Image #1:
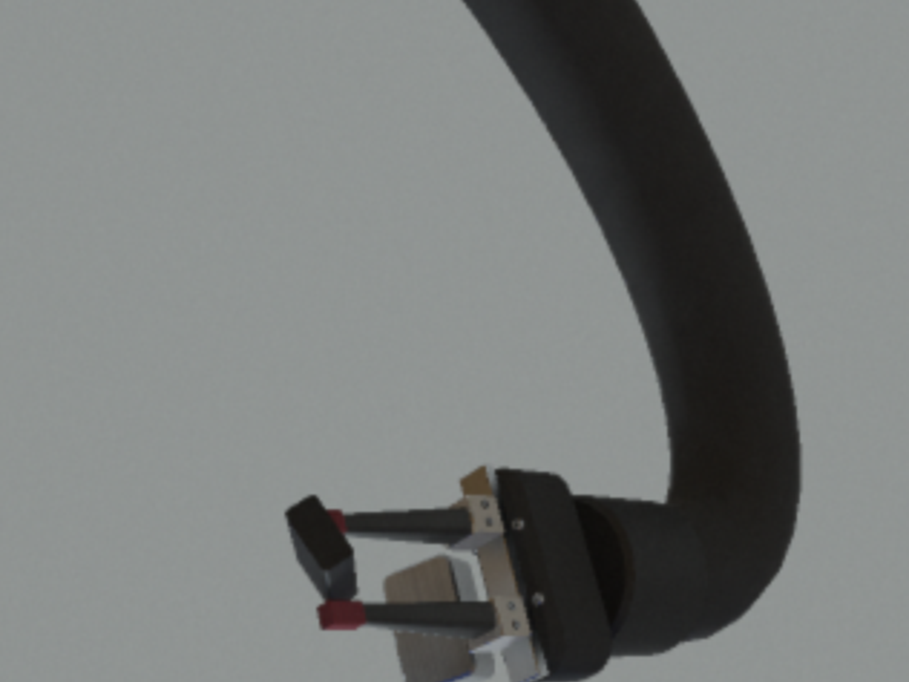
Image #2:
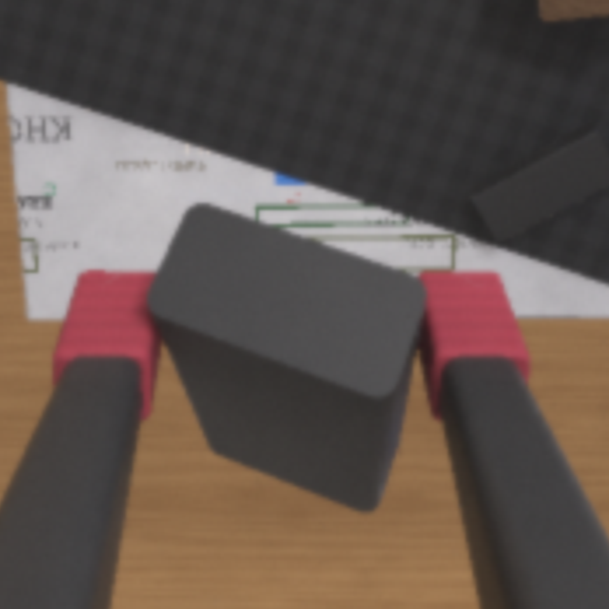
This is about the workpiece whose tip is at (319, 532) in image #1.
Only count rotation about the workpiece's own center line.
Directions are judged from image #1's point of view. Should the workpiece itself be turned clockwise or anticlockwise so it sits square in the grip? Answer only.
Clockwise
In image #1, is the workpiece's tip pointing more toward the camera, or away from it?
Toward
